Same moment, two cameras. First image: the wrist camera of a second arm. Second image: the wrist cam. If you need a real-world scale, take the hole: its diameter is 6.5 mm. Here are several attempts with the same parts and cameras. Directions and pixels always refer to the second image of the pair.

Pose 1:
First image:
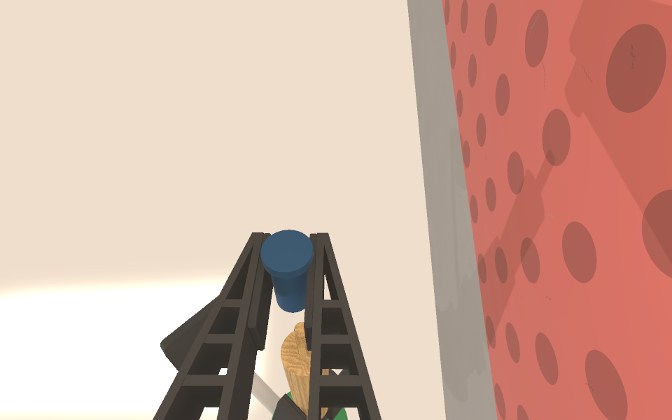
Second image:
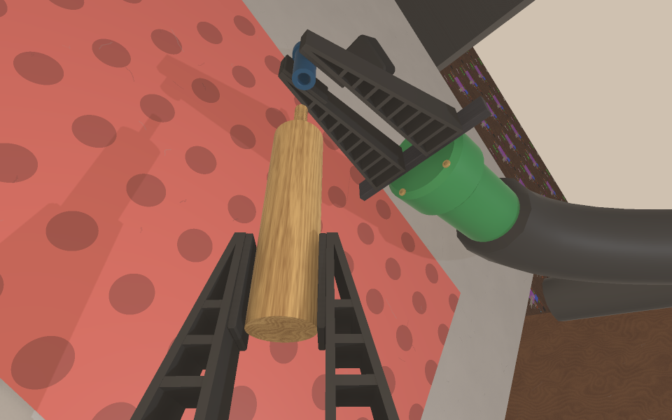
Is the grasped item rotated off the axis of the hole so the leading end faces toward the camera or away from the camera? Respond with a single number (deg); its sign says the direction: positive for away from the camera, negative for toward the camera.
0
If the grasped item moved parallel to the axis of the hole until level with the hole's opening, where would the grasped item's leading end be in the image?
(303, 82)

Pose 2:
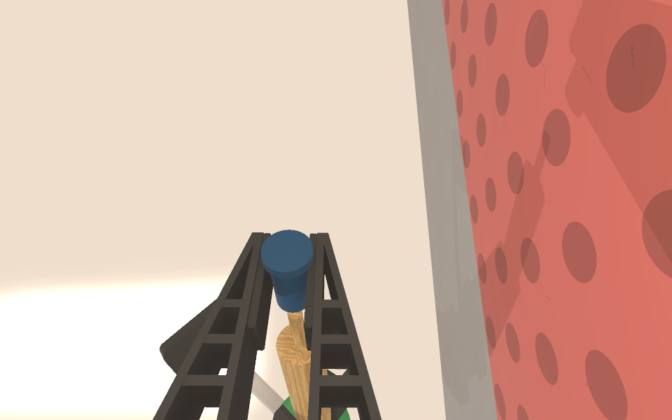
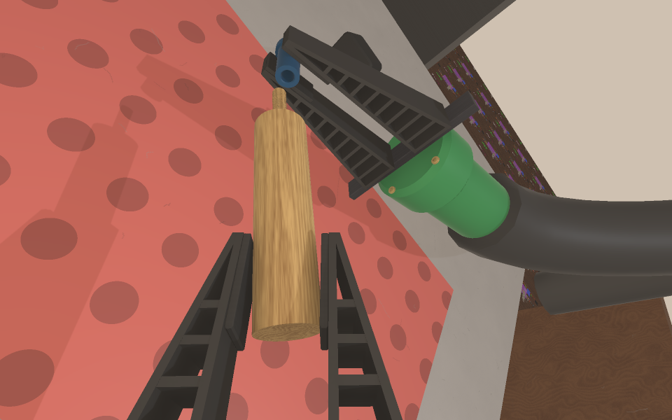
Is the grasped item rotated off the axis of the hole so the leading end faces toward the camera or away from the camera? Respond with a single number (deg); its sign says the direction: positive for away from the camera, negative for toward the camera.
-6
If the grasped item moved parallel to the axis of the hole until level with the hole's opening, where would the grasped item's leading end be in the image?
(281, 68)

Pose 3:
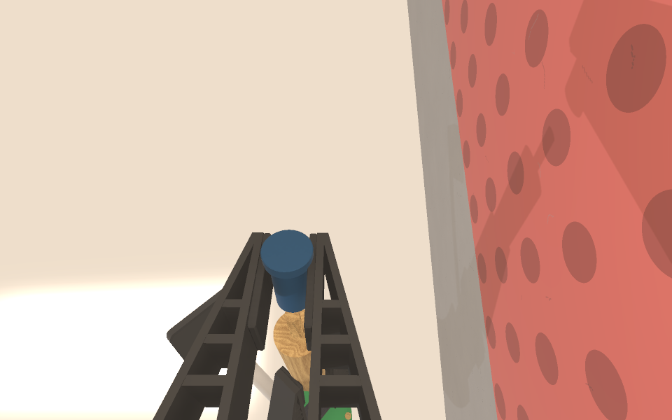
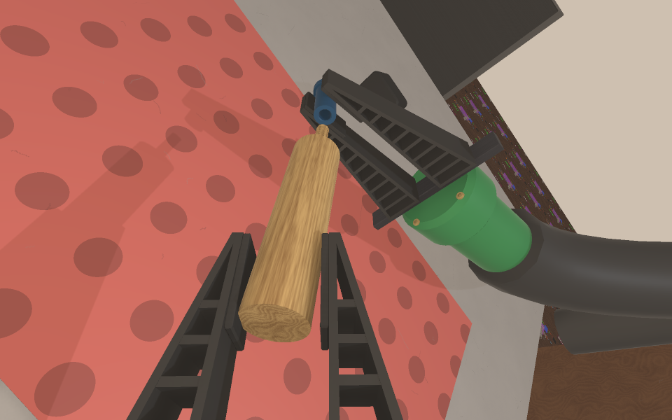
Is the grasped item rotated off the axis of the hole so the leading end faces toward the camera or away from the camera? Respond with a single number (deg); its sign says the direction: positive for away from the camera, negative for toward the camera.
3
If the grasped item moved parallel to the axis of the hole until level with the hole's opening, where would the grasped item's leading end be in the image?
(324, 109)
